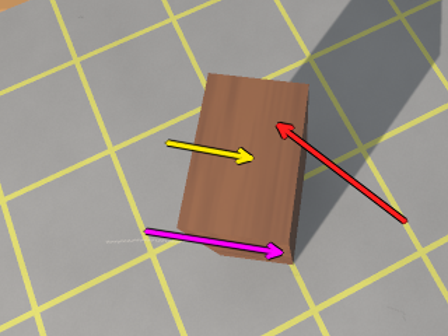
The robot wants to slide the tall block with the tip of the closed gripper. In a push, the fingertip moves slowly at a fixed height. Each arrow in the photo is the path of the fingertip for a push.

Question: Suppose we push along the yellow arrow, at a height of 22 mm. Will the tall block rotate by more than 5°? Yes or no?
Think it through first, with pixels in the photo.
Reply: The push goes from (168, 142) to (250, 158).
In the photo, it goes mostly right.
The center of mass is at (257, 184). Projected to the push's height, it's at (260, 194).
The push's line passes above the center of mass.
Pushing right, above the center of mass, turns it clockwise.
Answer: Yes
